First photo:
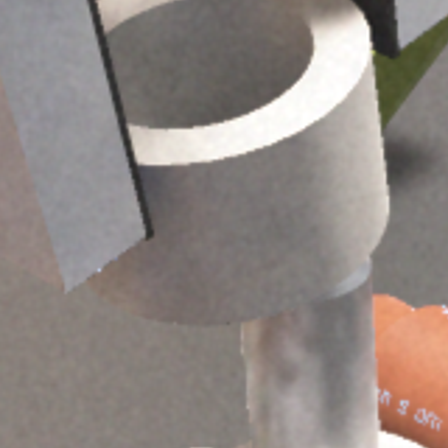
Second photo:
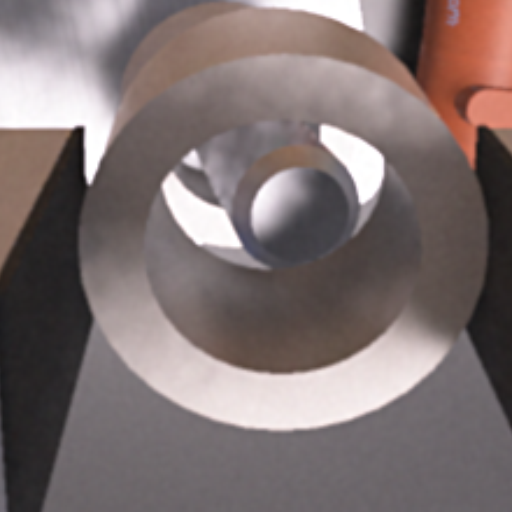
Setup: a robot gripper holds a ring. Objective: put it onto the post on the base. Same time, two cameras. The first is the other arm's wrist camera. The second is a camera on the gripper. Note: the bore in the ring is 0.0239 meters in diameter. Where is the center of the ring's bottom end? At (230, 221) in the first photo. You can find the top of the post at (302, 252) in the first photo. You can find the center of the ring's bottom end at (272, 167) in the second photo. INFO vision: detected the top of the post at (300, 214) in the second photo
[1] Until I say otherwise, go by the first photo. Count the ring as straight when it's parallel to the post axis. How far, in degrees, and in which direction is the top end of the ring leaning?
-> 4.5° to the left

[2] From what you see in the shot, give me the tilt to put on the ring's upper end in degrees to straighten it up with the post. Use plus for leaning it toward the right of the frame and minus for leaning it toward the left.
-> 4.5°

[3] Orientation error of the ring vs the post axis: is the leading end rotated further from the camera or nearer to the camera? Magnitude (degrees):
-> further, 9.4°

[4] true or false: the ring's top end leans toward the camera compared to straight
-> true

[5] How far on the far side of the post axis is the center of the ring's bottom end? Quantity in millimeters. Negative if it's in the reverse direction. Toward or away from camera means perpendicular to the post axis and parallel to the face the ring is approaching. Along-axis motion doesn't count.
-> 2.3

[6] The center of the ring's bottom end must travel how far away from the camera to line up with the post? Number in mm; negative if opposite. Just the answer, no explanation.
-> -2.3

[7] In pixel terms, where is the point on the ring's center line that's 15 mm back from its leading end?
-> (206, 104)

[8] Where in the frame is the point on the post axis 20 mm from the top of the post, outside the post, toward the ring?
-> (289, 78)

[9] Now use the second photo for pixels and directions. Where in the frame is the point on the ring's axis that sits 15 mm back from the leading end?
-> (279, 226)

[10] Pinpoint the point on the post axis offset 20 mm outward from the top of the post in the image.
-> (353, 289)

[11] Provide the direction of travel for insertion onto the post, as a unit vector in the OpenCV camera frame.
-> [-0.15, -0.19, 0.97]

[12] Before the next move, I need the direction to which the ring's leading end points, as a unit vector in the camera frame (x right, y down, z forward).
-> [0.02, -0.26, 0.97]

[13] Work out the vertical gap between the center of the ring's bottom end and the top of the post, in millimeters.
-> 3.3 mm

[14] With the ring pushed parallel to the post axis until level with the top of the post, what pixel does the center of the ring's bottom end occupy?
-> (265, 158)

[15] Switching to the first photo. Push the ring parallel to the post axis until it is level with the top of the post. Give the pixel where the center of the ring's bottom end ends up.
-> (233, 247)

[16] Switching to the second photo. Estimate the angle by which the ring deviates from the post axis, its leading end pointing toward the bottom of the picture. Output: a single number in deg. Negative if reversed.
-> -4.0

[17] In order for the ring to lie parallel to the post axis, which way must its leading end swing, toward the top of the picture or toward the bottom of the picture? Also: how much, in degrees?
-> down, 4.0°
